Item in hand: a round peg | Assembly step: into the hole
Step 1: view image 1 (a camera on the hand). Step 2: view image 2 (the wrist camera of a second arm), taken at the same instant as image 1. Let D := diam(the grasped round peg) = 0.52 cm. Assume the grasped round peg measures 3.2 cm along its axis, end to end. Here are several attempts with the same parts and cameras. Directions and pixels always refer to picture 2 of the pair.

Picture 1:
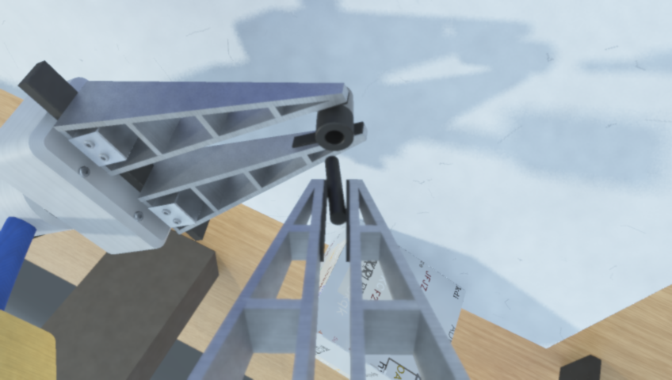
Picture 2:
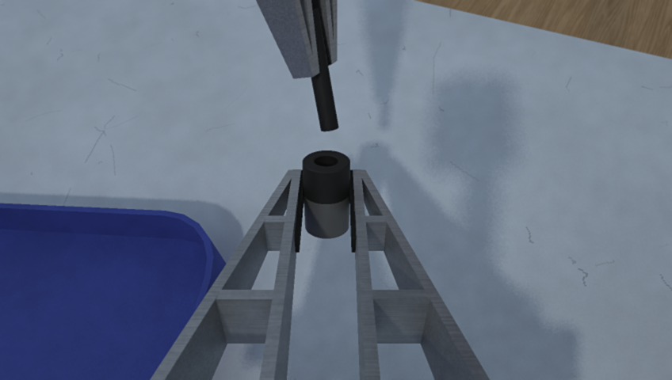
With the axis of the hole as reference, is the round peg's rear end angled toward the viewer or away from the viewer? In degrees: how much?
away, 10.0 degrees

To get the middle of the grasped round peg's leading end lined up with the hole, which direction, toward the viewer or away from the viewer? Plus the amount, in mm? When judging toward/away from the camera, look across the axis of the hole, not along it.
away, 1.4 mm

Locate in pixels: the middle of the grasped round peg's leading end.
[329, 128]

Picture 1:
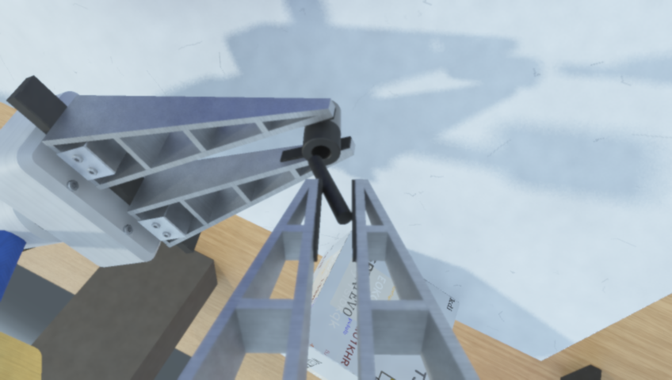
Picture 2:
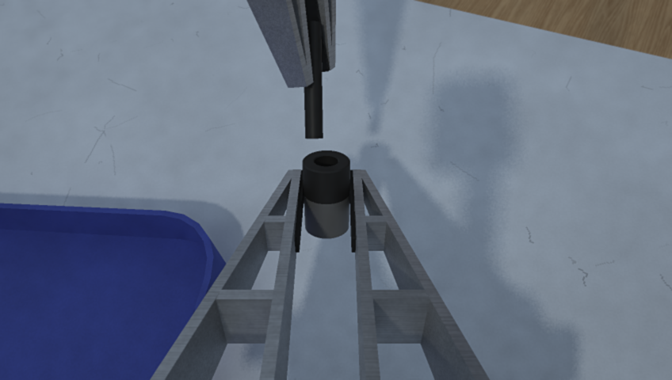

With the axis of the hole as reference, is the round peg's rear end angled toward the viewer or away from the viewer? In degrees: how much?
away, 21.8 degrees

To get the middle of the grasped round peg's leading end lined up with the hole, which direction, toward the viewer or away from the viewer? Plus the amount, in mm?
away, 0.4 mm

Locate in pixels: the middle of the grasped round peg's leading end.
[314, 138]

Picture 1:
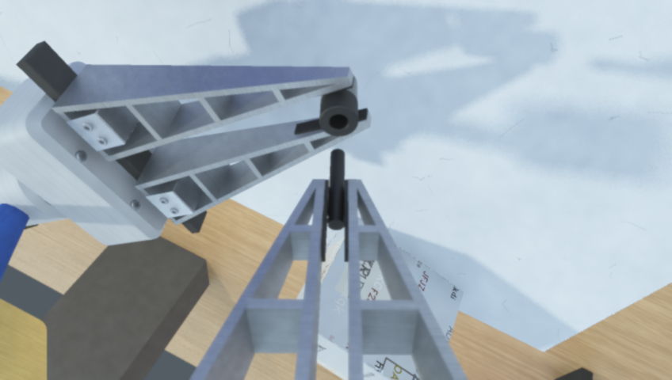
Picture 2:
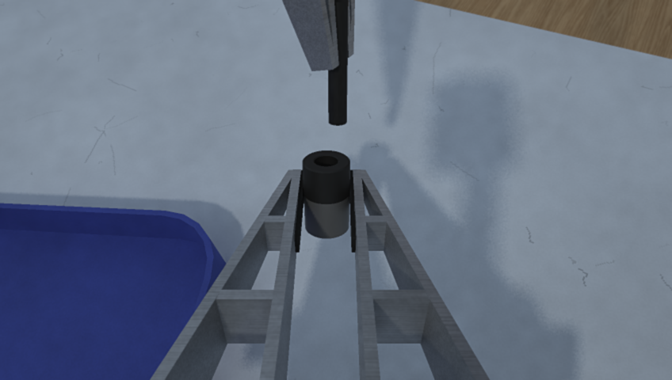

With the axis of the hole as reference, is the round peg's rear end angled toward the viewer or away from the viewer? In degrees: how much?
0.0 degrees

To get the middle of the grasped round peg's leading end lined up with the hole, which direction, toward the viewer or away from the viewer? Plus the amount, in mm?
away, 1.6 mm

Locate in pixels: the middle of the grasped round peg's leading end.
[337, 122]
